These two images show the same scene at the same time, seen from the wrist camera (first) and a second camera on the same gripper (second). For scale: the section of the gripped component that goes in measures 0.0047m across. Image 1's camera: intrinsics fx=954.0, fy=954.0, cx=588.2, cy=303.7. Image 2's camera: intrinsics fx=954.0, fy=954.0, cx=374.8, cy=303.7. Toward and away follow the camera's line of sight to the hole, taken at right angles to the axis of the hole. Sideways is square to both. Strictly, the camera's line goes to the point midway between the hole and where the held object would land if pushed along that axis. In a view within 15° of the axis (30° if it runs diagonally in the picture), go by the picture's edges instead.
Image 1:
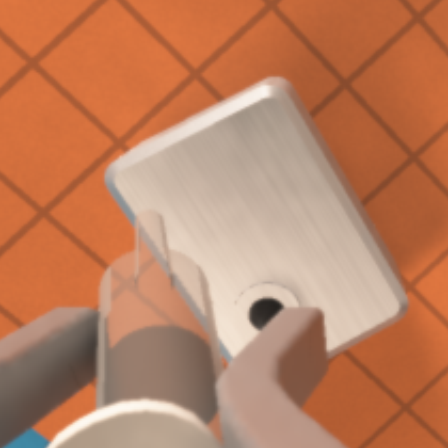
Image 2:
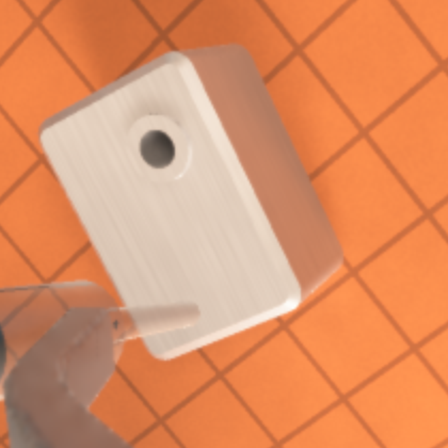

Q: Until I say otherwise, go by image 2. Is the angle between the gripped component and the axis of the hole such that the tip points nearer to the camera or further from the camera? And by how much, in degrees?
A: 2 deg nearer
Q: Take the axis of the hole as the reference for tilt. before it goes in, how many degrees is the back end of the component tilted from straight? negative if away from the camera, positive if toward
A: -2°
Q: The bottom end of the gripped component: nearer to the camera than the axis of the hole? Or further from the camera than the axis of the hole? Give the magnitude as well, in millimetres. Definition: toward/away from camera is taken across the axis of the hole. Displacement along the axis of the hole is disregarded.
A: 2.3 mm nearer
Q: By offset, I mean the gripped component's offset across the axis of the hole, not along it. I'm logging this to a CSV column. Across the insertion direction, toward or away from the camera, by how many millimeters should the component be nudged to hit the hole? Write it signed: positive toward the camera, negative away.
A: -2.3
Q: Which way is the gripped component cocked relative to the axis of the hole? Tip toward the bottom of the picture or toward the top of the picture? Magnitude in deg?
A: 15 deg down
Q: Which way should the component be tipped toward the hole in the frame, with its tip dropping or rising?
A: rising
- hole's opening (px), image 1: [267, 315]
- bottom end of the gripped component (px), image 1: [149, 221]
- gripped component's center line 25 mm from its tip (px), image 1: [155, 297]
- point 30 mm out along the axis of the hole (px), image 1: [257, 374]
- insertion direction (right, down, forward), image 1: [-0.26, -0.28, 0.92]
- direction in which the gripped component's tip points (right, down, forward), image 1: [-0.40, -0.46, 0.80]
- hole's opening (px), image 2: [157, 149]
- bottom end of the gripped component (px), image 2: [189, 313]
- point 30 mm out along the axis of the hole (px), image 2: [54, 182]
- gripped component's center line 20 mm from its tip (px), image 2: [102, 327]
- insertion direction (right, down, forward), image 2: [0.26, -0.30, 0.92]
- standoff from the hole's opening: 19.1 mm
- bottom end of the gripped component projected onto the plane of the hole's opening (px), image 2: [239, 278]
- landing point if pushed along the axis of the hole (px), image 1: [169, 198]
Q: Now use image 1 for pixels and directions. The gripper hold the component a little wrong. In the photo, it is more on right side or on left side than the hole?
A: Left side
